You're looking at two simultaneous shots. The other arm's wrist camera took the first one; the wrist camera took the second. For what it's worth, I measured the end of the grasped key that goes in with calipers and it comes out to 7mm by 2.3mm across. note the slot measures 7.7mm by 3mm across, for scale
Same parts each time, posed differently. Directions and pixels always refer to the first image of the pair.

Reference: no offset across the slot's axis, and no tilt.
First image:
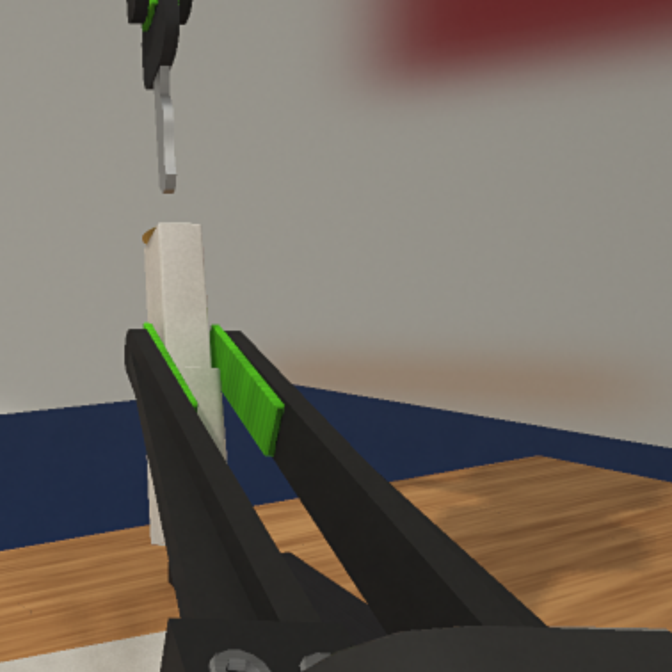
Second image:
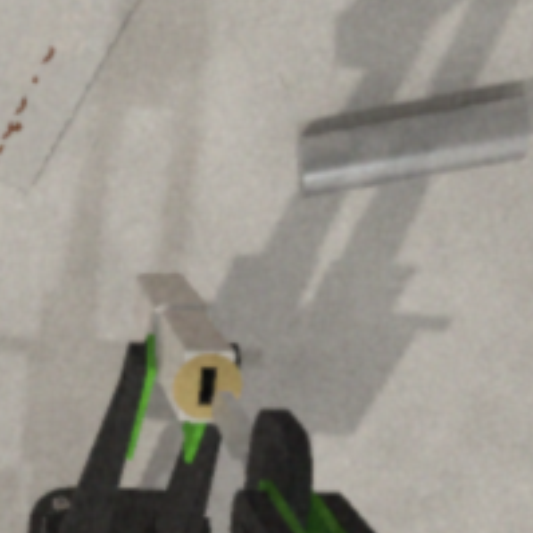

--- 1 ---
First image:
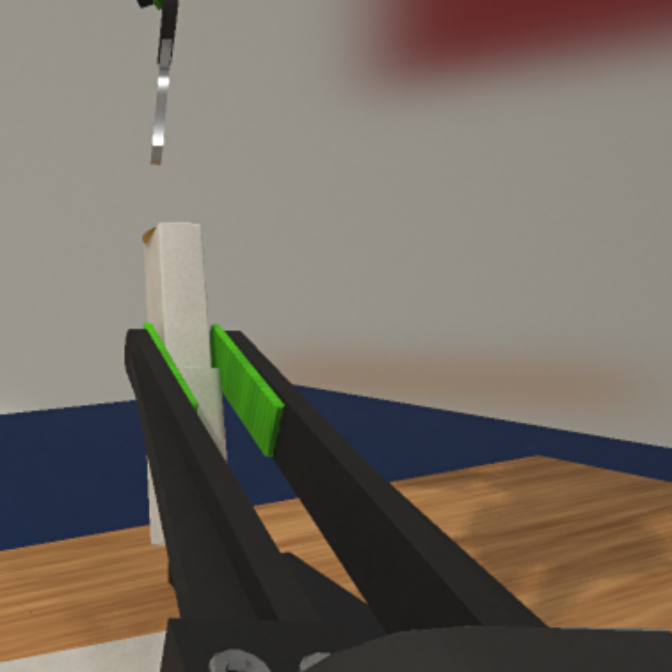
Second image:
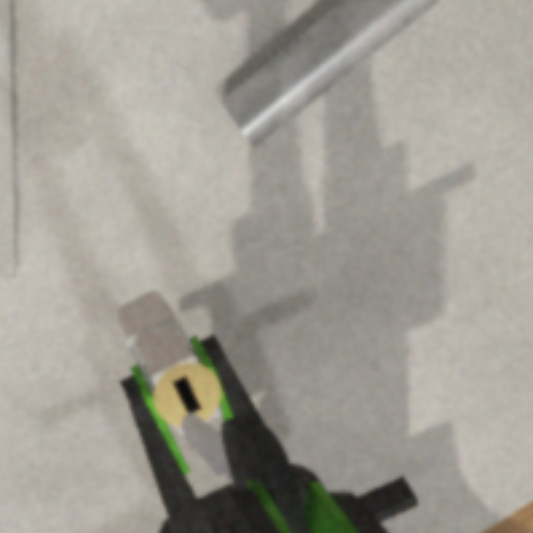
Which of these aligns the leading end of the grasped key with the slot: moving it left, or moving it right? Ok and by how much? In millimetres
Right, 2.5 mm

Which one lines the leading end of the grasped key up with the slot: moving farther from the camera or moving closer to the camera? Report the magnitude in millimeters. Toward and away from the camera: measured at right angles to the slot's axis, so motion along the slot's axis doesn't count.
Farther, 0.9 mm

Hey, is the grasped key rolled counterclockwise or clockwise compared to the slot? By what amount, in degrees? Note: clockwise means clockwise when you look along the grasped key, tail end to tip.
Clockwise, 9.5°

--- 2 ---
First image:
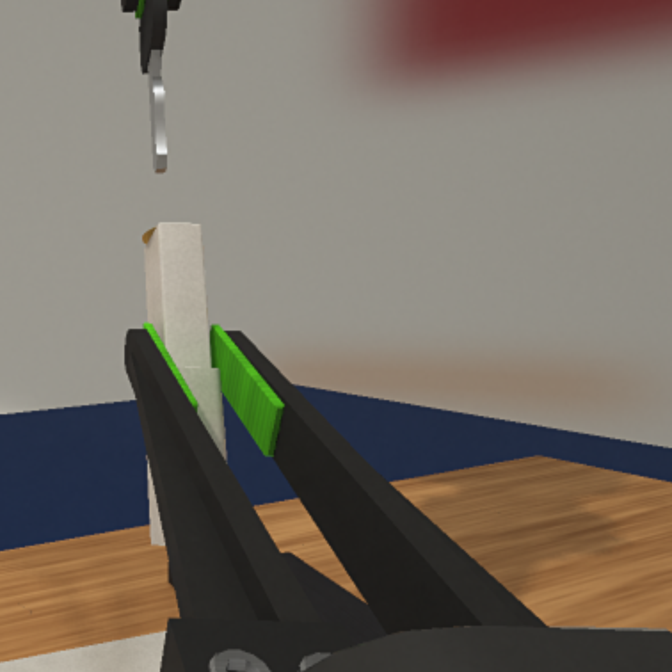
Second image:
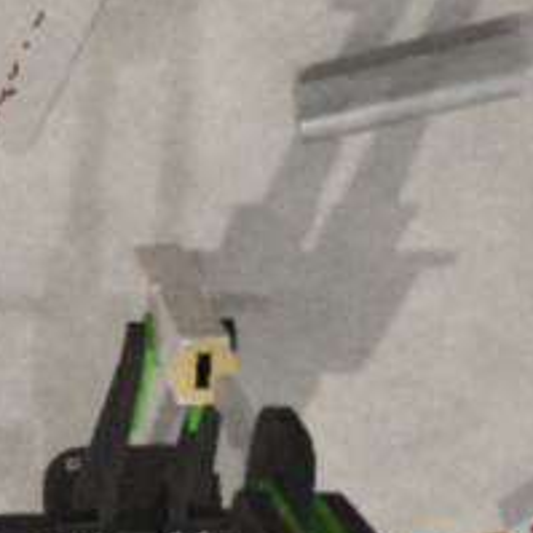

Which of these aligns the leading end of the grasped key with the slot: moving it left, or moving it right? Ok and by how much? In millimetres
Right, 1.5 mm

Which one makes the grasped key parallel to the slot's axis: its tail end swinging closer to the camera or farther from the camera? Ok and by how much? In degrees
0.0°

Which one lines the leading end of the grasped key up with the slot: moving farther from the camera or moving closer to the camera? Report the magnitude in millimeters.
Closer, 3.5 mm

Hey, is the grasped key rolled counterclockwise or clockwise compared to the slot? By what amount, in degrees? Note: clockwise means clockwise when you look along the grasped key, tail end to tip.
Clockwise, 5.0°

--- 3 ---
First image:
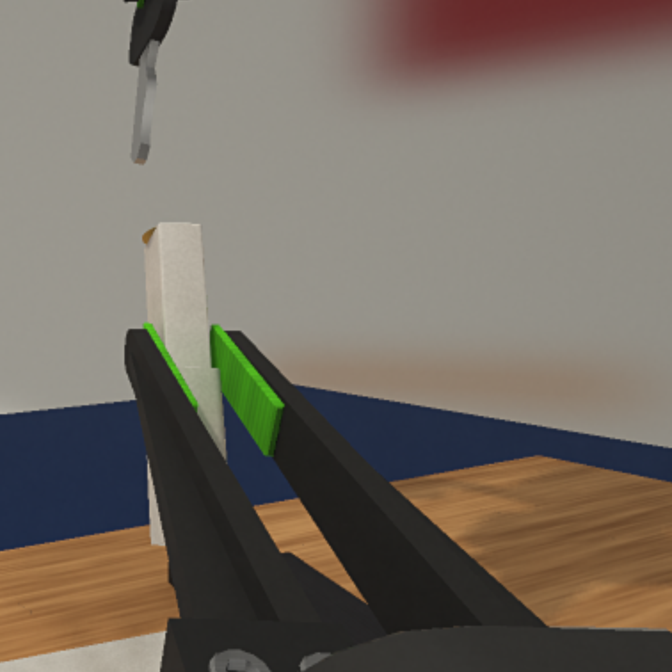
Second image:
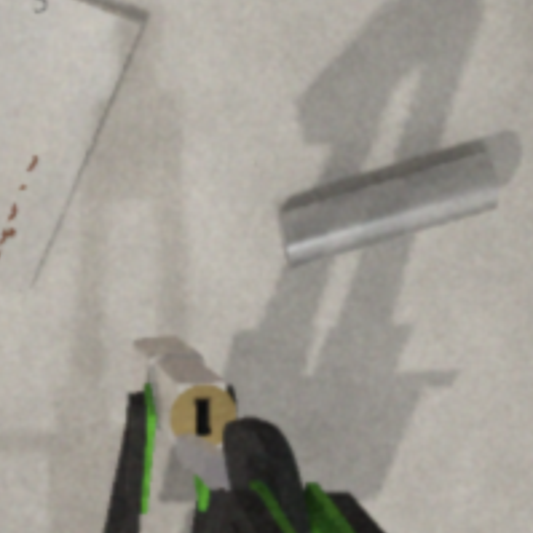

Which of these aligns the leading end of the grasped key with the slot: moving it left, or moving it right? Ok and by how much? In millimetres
Right, 6.0 mm

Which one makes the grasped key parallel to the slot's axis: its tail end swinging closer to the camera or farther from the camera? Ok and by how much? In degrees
Closer, 3.8°

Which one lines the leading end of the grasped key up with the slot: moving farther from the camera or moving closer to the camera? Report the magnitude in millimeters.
Farther, 4.2 mm

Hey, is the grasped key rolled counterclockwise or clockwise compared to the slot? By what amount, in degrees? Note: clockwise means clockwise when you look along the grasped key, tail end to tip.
Counterclockwise, 9.5°

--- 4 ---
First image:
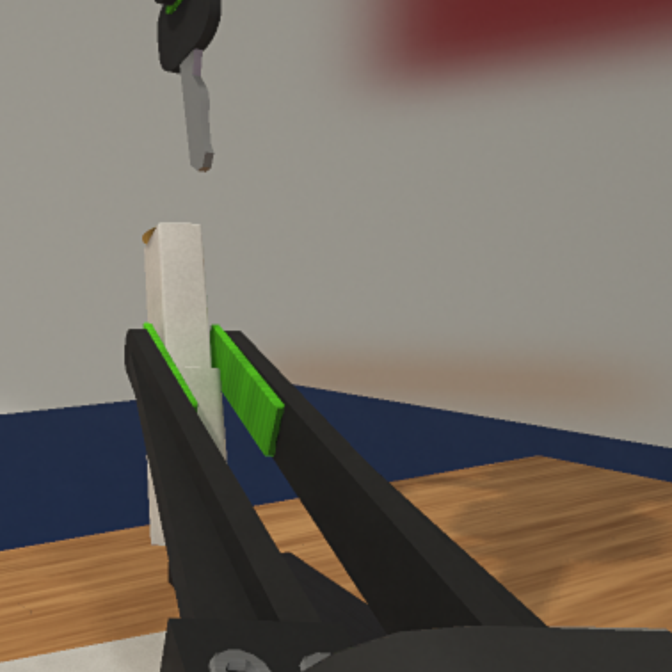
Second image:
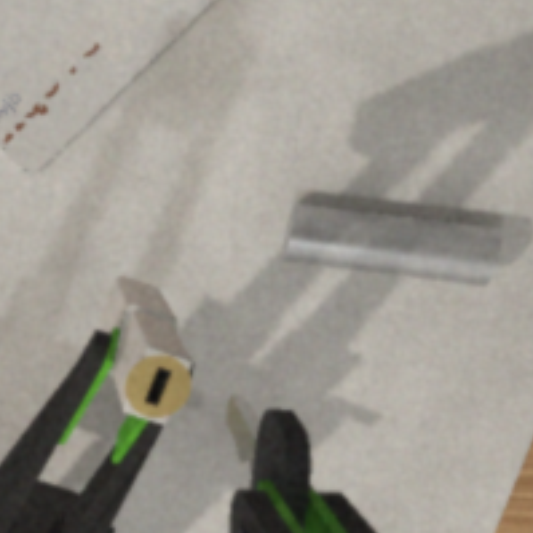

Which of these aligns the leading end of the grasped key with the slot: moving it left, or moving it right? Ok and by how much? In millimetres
Left, 8.2 mm

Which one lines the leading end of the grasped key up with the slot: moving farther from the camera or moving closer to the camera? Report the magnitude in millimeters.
Closer, 7.7 mm

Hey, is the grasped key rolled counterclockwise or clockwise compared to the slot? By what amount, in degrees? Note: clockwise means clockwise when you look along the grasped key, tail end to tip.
Counterclockwise, 16.9°

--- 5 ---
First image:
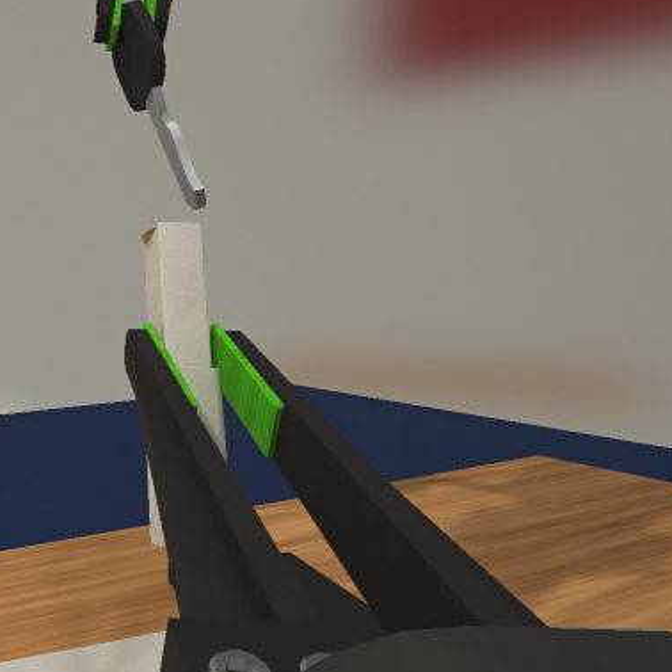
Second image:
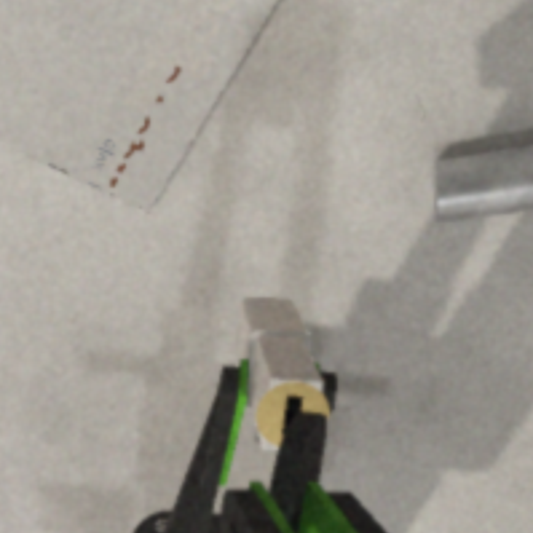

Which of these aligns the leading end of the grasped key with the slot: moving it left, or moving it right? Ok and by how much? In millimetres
Left, 6.7 mm

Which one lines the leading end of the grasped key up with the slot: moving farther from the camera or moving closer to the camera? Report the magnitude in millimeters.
Closer, 4.3 mm

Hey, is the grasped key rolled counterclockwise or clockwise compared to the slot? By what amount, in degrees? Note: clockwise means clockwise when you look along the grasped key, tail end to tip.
0.0°

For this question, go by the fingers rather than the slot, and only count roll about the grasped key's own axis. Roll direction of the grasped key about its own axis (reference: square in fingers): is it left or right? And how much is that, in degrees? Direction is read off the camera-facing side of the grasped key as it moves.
Left, 0.4°
